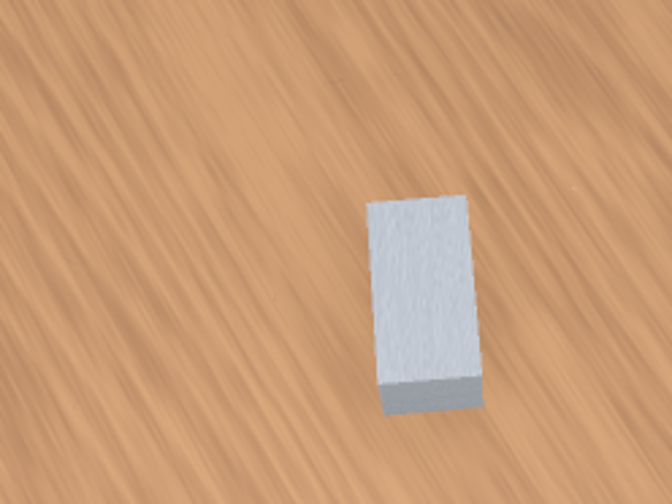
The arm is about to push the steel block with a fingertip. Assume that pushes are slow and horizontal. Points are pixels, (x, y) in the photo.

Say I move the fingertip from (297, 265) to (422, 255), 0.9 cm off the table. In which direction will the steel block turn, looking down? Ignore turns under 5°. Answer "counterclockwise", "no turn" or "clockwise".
clockwise

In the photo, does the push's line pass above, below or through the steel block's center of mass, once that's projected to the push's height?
Above it

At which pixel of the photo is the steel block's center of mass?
(425, 305)

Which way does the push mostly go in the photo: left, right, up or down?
right
